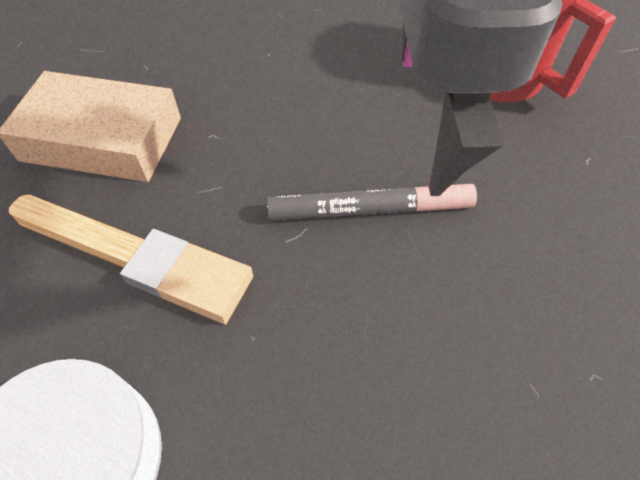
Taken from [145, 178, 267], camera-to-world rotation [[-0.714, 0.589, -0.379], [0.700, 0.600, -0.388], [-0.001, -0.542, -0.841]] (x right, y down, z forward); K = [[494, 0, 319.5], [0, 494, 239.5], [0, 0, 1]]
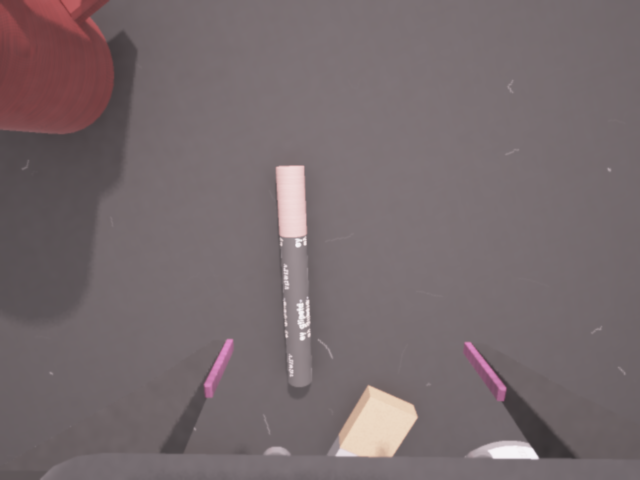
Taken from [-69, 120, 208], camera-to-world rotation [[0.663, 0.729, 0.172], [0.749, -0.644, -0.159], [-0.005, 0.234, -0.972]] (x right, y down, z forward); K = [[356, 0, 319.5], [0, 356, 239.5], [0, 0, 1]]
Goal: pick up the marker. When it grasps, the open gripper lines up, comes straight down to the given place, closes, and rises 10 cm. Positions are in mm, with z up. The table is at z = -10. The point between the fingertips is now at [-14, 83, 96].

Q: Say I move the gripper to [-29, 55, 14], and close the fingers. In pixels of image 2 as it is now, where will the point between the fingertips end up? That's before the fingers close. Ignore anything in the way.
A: [284, 283]

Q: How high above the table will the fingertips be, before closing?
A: 24 mm

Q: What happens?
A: The fingers miss it, and close on air.
